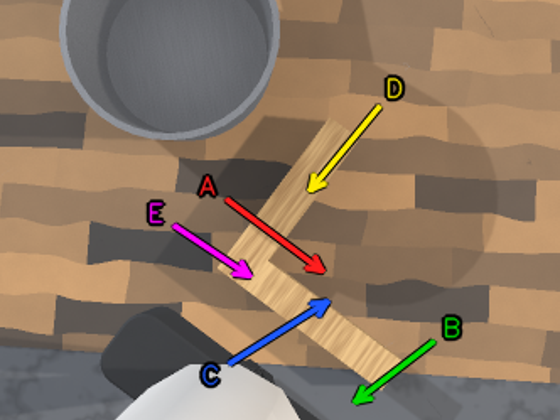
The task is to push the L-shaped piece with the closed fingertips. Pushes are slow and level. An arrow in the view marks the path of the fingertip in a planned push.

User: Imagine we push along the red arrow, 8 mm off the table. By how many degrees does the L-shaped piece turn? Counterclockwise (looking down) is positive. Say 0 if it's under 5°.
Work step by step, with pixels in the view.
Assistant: The push goes from (227, 200) to (322, 270).
In the view, it goes mostly right.
The center of mass is at (305, 260).
The push's line passes through the center of mass.
Pushing right, through the center of mass, slides it with almost no turn.
Answer: 0
